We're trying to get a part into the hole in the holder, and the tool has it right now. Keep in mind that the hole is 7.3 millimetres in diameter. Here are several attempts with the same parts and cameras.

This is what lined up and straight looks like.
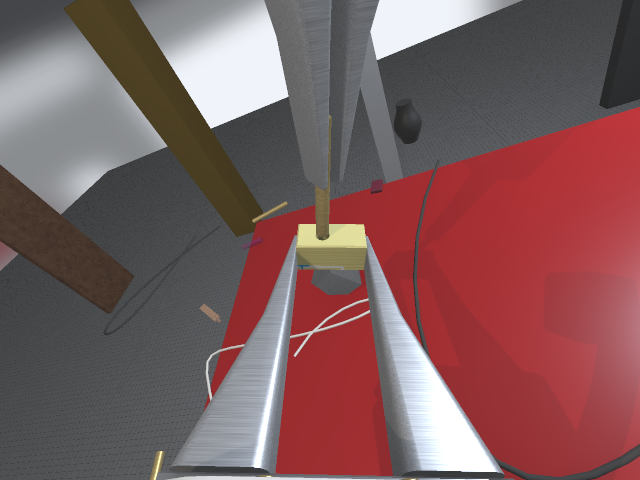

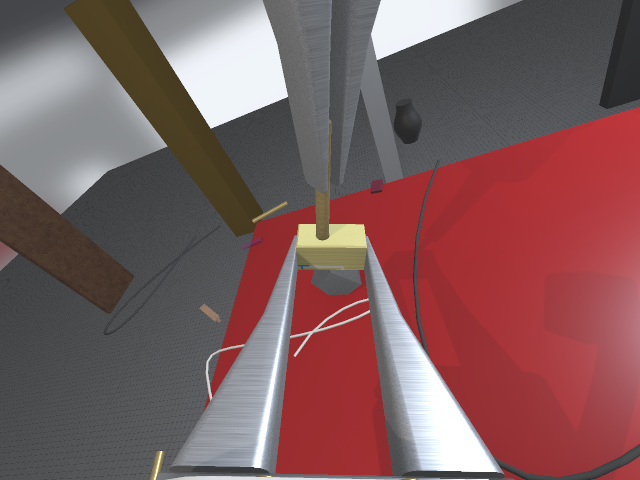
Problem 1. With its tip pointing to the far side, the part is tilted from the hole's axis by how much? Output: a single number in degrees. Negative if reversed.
0

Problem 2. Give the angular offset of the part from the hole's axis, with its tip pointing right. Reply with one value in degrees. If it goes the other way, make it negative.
0
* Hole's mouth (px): (322, 235)
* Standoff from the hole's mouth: 0.1 mm
